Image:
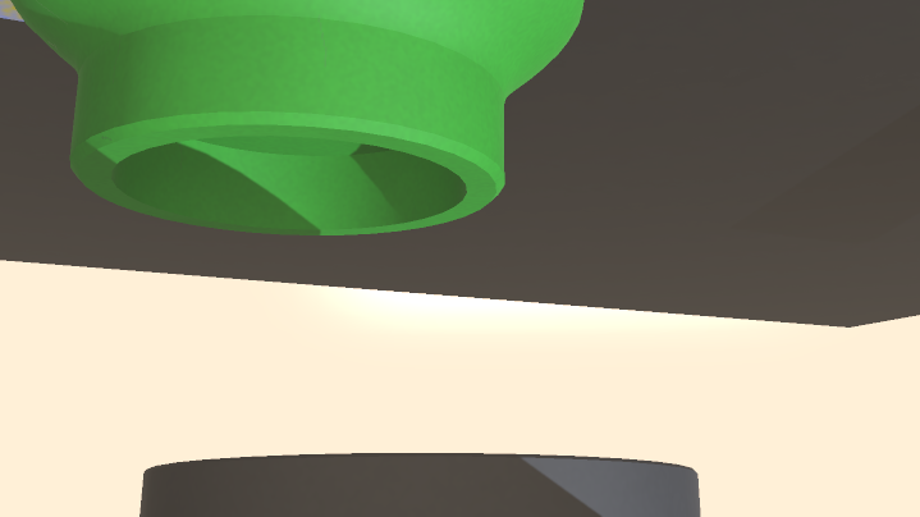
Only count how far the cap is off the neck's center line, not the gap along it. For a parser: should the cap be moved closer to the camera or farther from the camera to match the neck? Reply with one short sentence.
It should be moved farther from the camera.
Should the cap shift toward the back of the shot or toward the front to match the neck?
Toward the back
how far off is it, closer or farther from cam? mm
closer, 12.7 mm
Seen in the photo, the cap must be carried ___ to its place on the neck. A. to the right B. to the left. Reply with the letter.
B
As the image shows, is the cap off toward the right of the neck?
Yes
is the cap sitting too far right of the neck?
yes
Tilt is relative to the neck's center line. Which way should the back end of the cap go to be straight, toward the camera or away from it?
Away from the camera, by 3°.
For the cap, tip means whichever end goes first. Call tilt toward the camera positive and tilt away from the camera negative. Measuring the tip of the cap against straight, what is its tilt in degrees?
-3°
